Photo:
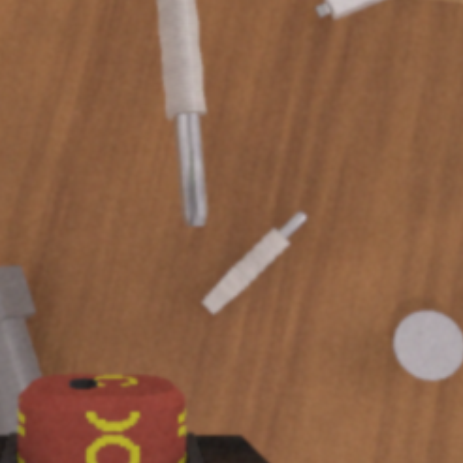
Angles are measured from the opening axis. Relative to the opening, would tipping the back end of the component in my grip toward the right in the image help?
Yes
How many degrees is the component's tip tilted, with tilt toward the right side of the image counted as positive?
5°
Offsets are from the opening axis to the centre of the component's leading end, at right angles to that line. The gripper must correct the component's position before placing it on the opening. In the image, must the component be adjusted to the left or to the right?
To the left
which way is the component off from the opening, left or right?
right
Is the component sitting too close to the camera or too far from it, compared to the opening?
Too close
